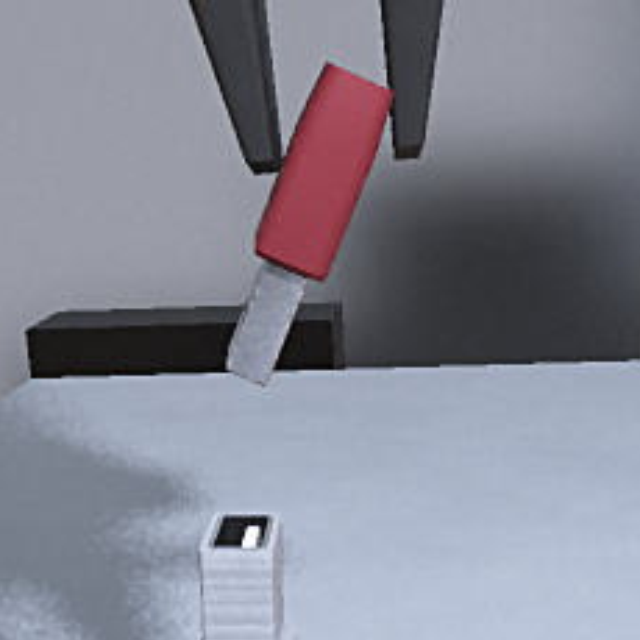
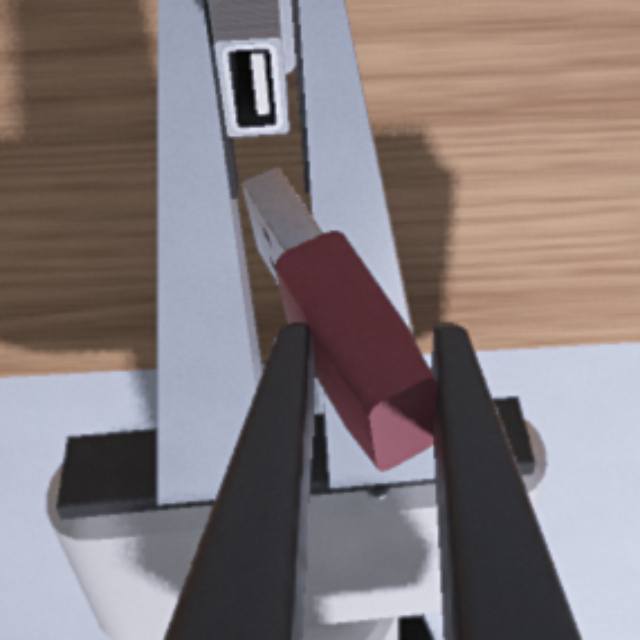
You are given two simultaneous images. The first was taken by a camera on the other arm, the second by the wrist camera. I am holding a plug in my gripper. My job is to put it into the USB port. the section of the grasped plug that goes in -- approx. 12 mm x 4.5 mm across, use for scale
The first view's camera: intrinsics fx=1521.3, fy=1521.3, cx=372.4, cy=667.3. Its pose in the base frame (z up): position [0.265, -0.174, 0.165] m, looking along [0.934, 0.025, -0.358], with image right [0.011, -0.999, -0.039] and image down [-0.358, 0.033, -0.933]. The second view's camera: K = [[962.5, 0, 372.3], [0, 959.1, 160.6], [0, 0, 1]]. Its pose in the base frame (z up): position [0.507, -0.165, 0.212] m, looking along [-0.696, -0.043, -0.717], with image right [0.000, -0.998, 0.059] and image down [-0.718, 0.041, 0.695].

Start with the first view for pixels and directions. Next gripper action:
Swing the plug's rear end 23° left and 2° to the far side, pivoting on its tip. Turn it 5° clockwise, as seen from its rear end. Shift the plug 1.0 mm left and 2.3 mm to the far side. Then slide it straight in.

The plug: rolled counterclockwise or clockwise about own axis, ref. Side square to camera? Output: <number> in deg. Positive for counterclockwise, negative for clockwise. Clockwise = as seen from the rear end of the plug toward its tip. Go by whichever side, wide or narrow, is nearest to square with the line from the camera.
3

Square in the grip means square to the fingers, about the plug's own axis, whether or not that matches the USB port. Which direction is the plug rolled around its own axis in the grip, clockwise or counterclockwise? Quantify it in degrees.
Counterclockwise, 5°
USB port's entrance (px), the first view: [241, 531]
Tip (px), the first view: [246, 367]
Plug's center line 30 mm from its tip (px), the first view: [354, 88]
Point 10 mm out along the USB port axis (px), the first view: [239, 443]
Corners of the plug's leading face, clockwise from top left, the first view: [228, 348], [266, 364], [266, 387], [225, 371]
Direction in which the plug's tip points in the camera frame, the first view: [-0.39, 0.86, 0.33]
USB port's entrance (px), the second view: [253, 89]
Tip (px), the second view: [267, 209]
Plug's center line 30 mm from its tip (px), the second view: [399, 416]
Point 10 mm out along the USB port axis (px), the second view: [254, 143]
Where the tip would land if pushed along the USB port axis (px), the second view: [264, 101]
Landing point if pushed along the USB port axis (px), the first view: [251, 537]

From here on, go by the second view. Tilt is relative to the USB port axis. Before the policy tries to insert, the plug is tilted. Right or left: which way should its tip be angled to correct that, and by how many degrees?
Right, 23 degrees

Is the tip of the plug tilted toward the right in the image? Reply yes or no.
no

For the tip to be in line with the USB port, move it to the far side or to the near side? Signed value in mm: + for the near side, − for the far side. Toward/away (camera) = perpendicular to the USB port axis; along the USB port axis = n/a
2.1

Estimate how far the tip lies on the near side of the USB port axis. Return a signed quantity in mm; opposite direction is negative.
-2.1
